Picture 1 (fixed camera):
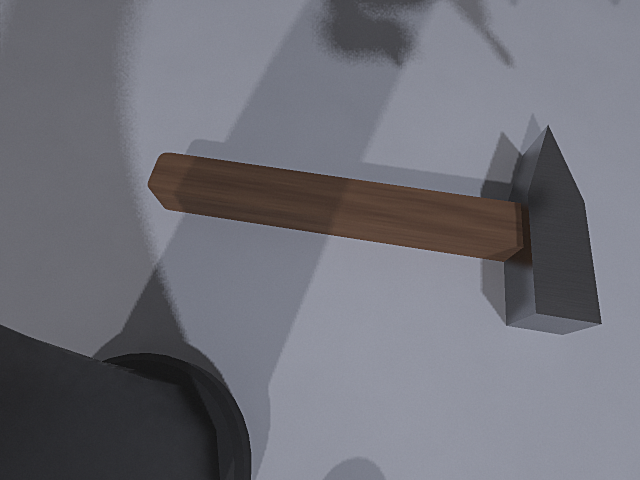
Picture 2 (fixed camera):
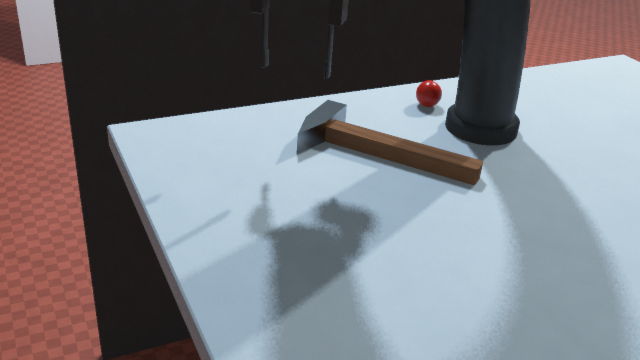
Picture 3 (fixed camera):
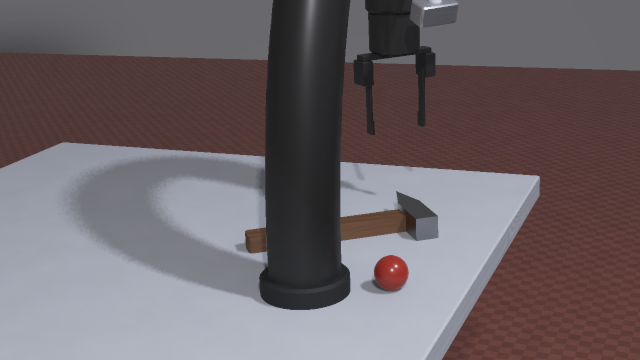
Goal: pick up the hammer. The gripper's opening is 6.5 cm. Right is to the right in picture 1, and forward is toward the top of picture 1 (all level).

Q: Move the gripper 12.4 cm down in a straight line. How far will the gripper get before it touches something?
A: About 10.2 cm
